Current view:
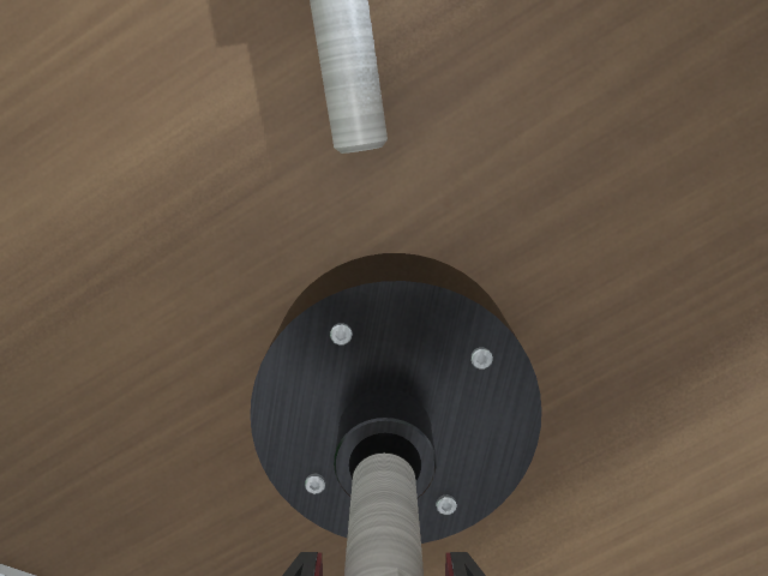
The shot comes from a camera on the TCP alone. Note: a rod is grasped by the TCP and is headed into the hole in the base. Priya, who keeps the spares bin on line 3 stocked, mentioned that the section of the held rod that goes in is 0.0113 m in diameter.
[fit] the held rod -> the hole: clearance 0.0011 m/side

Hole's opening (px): (385, 465)
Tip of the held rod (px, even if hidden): (384, 477)
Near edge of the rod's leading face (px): (383, 456)
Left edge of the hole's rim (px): (348, 465)
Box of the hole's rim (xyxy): [348, 432, 421, 497]
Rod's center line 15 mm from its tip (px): (383, 531)
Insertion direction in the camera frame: [0.00, -0.26, 0.96]
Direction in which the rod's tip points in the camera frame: [0.00, -0.26, 0.96]
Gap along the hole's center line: 2.7 mm
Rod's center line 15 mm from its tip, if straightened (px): (384, 531)
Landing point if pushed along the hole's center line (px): (384, 469)
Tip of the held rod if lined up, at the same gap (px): (385, 473)
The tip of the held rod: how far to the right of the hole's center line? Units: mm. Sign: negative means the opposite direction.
-0.2
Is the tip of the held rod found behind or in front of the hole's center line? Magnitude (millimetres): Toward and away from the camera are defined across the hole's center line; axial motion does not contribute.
0.7 mm behind
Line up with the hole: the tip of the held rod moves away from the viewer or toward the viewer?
Toward
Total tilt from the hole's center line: 0°
